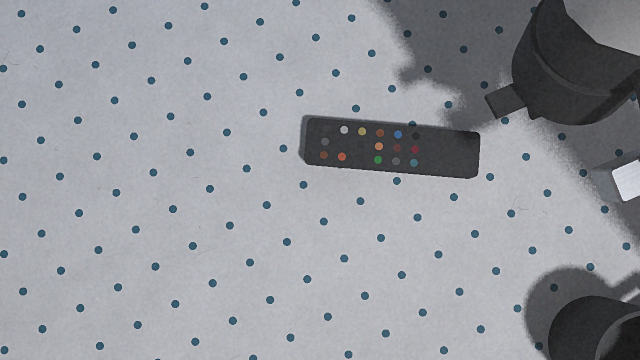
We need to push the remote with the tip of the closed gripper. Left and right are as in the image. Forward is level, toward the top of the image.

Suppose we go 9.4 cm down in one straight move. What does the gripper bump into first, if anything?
The table
